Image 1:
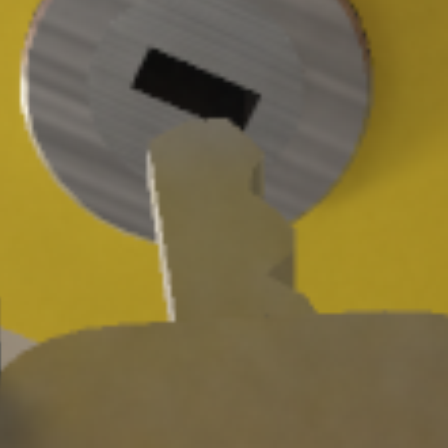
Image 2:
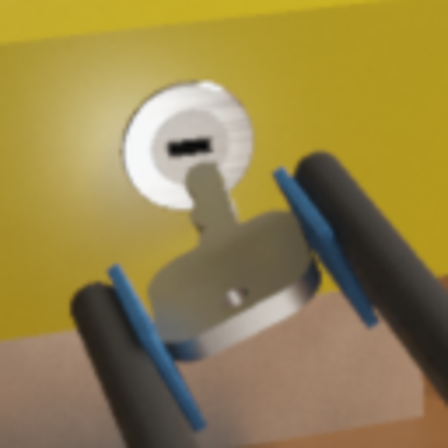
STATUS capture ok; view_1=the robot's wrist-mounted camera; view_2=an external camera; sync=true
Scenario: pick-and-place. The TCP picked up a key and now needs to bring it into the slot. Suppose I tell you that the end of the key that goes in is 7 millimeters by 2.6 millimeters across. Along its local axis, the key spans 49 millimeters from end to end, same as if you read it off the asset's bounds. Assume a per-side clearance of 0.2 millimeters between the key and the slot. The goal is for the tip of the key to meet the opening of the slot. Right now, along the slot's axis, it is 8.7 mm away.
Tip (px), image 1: [207, 140]
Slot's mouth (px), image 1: [196, 90]
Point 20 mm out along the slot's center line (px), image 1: [178, 230]
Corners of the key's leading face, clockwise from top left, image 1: [188, 119], [226, 118], [226, 160], [189, 162]
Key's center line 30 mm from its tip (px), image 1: [264, 393]
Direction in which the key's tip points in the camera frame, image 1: [-0.11, -0.33, 0.94]
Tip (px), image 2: [197, 171]
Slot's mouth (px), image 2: [189, 147]
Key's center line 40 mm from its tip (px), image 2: [235, 291]
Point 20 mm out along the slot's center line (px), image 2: [220, 191]
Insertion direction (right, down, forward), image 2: [-0.28, -0.22, 0.94]
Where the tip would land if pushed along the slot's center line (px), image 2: [184, 152]
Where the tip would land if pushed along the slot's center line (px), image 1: [213, 85]

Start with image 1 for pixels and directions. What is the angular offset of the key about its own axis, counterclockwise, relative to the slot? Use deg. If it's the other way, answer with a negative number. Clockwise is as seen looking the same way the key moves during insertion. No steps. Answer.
+25

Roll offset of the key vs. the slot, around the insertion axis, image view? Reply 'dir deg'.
ccw 25

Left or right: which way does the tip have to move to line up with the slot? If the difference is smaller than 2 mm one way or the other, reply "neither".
neither

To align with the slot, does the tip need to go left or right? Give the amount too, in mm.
Left, 1 mm

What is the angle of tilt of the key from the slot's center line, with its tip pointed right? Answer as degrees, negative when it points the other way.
-7
